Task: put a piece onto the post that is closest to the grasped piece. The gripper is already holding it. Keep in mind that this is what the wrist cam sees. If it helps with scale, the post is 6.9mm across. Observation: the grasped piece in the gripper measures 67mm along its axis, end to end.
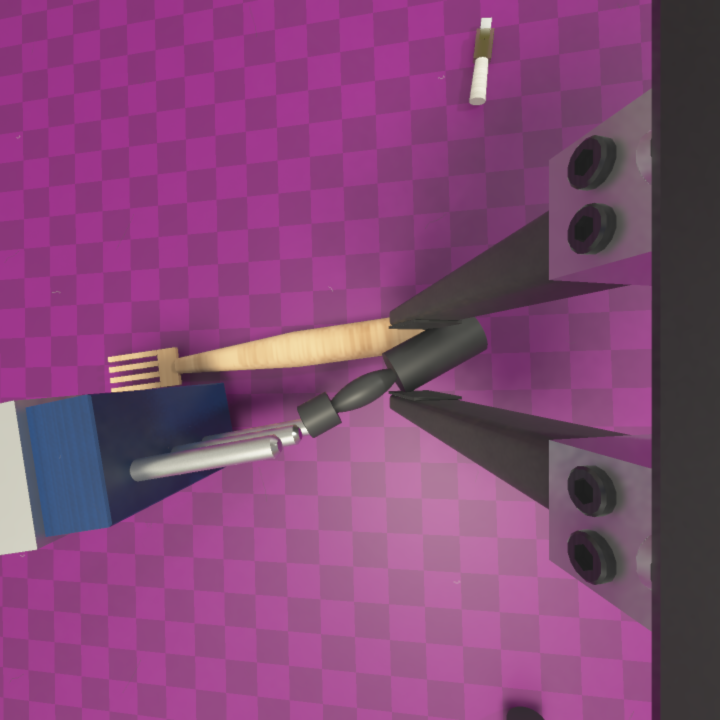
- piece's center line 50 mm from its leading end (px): (432, 352)

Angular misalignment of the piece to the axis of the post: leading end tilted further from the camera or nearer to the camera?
nearer

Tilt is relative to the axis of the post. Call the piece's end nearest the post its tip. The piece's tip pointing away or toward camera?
toward

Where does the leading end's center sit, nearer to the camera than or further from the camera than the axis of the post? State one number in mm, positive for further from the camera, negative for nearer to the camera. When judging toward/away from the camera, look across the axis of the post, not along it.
0.1
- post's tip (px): (300, 433)
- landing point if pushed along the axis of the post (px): (298, 423)
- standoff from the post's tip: 2.3 mm
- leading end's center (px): (305, 422)

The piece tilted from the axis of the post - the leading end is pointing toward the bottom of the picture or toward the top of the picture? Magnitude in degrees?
down, 19°
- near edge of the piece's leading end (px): (302, 421)
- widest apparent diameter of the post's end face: 12 px
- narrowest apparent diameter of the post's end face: 4 px
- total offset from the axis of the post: 3.4 mm
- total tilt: 21°
